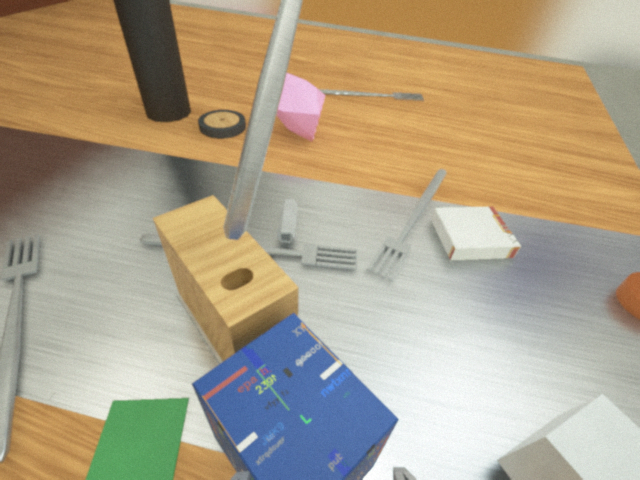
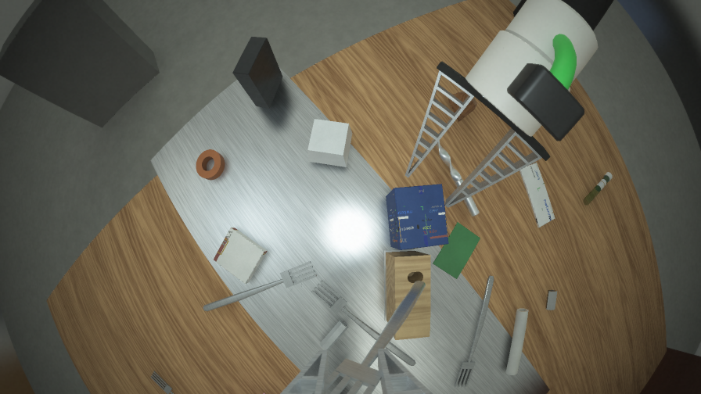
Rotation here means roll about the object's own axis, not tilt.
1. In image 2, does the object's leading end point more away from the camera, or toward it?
Away

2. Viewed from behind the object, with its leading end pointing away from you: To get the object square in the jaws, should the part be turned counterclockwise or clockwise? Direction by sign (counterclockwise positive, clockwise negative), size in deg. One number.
9
